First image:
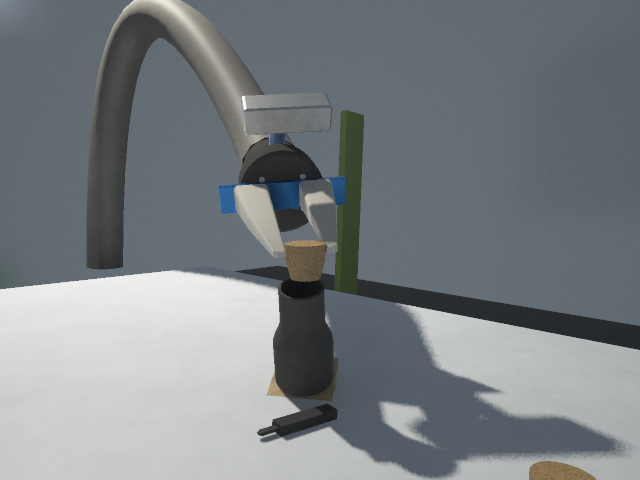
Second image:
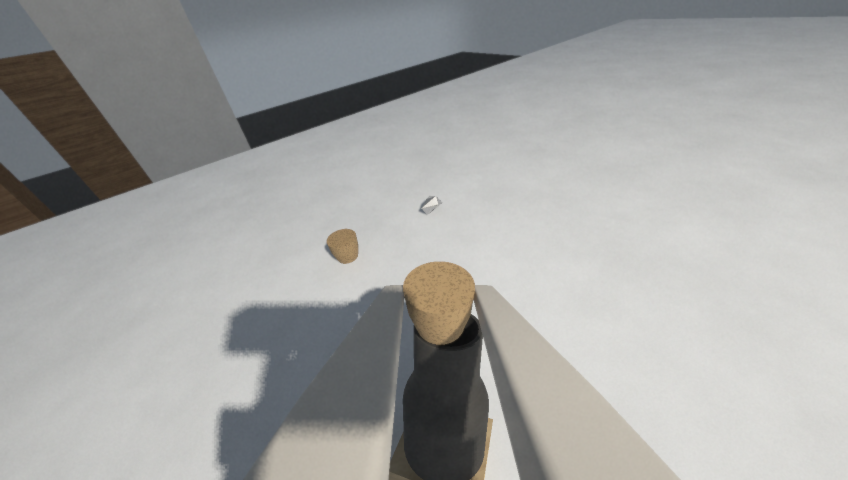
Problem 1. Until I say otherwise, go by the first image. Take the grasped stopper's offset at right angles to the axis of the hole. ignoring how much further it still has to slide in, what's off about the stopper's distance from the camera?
it's too far

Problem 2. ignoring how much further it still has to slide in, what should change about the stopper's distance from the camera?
make it closer

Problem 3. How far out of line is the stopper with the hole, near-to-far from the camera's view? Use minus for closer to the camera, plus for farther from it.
+4.6 mm

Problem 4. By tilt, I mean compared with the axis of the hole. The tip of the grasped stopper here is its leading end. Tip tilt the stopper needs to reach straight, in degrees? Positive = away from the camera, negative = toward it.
+16°

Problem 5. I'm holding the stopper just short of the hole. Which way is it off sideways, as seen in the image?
Right.

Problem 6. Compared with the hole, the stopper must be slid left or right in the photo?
Left
